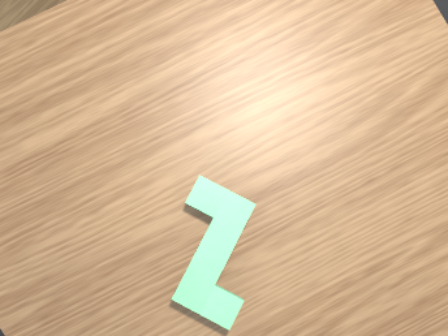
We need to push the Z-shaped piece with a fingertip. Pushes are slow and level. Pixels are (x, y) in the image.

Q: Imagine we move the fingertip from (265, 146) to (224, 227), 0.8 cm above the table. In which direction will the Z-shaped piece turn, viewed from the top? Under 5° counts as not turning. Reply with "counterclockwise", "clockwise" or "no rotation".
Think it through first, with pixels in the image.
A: In the image, it goes mostly down.
The center of mass is at (214, 250).
The push's line passes through the center of mass.
Pushing down, through the center of mass, slides it with almost no turn.
Answer: no rotation
